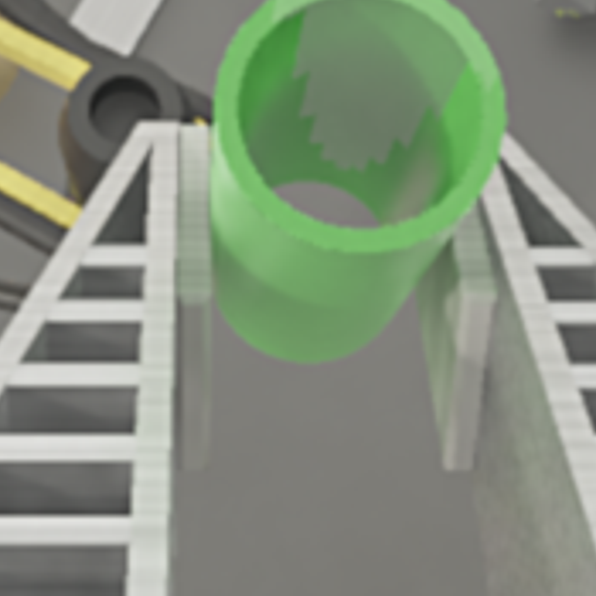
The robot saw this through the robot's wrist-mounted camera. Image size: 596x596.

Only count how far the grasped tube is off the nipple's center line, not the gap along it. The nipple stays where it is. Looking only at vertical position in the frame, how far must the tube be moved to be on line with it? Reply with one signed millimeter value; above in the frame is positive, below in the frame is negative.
+15.4 mm
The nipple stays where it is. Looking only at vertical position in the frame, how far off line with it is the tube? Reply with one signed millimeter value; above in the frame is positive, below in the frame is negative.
-15.4 mm
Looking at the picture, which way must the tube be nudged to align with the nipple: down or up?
Up
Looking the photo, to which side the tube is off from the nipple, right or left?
Right
